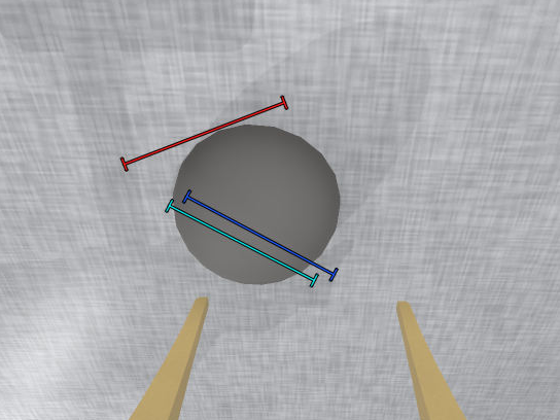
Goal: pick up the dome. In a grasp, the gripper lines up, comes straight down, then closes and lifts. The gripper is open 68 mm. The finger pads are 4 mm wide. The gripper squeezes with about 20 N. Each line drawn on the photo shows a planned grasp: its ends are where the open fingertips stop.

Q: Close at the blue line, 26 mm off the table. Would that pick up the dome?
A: No.
